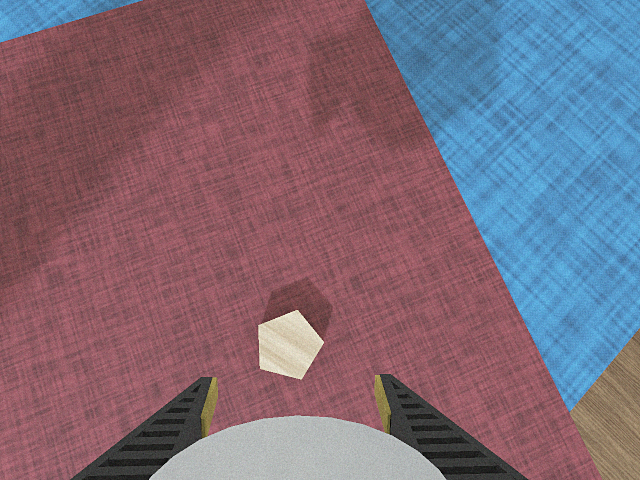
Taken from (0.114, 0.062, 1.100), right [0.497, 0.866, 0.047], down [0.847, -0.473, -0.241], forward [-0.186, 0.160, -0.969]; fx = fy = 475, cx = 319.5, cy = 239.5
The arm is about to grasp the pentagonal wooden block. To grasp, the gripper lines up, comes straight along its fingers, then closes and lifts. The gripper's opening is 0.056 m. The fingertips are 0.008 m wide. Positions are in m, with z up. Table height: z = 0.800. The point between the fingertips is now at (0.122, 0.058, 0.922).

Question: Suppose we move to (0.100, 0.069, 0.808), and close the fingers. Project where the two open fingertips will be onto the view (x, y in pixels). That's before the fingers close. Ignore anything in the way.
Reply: (248, 332) and (341, 331)

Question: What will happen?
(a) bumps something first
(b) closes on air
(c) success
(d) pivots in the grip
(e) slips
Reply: c

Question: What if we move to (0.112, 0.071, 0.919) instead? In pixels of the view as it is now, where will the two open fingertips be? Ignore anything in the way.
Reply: (239, 341) and (389, 339)

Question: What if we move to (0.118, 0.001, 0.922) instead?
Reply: (59, 462) and (227, 458)

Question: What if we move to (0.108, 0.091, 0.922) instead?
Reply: (281, 305) and (429, 304)

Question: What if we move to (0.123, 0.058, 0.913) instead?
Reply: (222, 387) and (372, 384)

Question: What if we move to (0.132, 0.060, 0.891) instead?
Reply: (245, 400) and (379, 398)

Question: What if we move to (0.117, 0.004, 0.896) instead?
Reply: (99, 442) and (243, 438)

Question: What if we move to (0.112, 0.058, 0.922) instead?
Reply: (205, 361) and (360, 359)
